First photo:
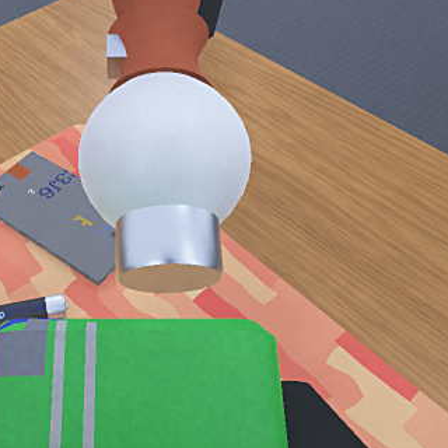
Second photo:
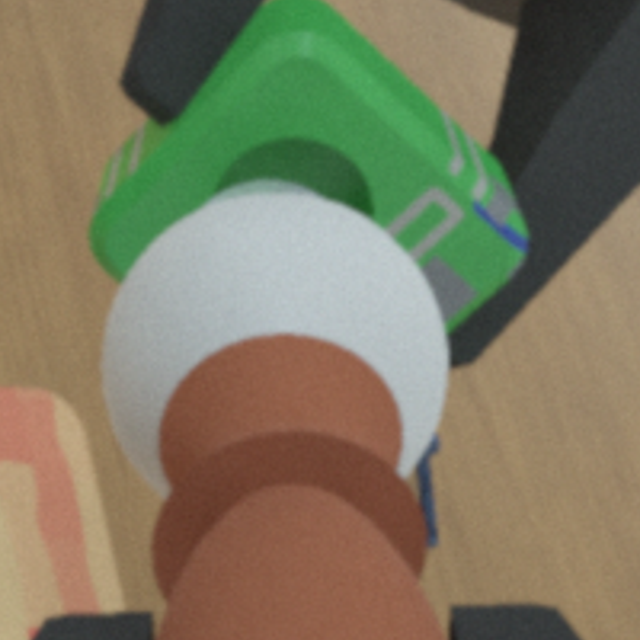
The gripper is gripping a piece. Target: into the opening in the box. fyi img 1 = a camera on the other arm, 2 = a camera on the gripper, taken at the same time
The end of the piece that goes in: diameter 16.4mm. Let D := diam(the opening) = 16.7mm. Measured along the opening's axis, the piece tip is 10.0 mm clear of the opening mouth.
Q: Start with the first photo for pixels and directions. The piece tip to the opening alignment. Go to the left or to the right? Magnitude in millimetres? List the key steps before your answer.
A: Leading end at (169, 279), opening at (158, 343)
Gap along the axis ≈ 10.0 mm
Pushed straight in, it lands at (171, 346)
Its miss has a component of 13.3 px to the right
Scale that way ≈ 6.98 px/mm
Offset = 13.3 / 6.98 = 1.9 mm
So: Left, 1.9 mm
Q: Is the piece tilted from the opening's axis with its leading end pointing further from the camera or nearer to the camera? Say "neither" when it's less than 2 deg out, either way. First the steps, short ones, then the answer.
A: Leading end at (169, 279)
50 mm back along its center line: (157, 18)
If it were straight, that would be at (161, 23)
The difference has a component of 4.5 px nearer to the camera
At about 3.56 px/mm, that's 4.5 / 3.56 = 1.3 mm
Its back end leans asin(1.3 / 50) = 1° that way, so its leading end points further from the camera
So: neither
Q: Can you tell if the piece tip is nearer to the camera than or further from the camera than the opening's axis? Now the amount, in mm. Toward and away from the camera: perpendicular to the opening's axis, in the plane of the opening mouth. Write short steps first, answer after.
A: The first photo: leading end at (169, 279), opening at (158, 343)
The second photo: leading end at (266, 256), opening at (292, 213)
Let g be the gap along the axis, d the offset away from the first photo's camera, and s the offset to the right in the first photo
s ≈ 1.9 mm
In the first photo it looks 9.4 mm out along the axis: 0.98 g - 0.22 d = 9.4
In the second photo it looks -2.7 mm across the axis (right is positive): -0.77 d - 0.64 s = -2.7
Solving: g = 10.0 mm, d = 1.9 mm
So: Further, 1.9 mm
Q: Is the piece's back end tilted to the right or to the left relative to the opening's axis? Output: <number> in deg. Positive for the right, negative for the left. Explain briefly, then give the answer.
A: Leading end at (169, 279)
50 mm back along its center line: (157, 18)
If it were straight, that would be at (161, 23)
The difference has a component of 3.9 px to the left
At about 5.34 px/mm, that's 3.9 / 5.34 = 0.7 mm
Its back end leans asin(0.7 / 50) = 1° that way, so its leading end points to the right
So: -1
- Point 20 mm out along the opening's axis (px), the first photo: (155, 214)
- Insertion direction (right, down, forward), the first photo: [0.00, 0.88, -0.47]
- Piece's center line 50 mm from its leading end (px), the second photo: (293, 592)
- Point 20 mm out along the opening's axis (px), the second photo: (297, 305)
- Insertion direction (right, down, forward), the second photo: [-0.02, -0.36, 0.93]
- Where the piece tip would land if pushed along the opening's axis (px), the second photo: (265, 213)
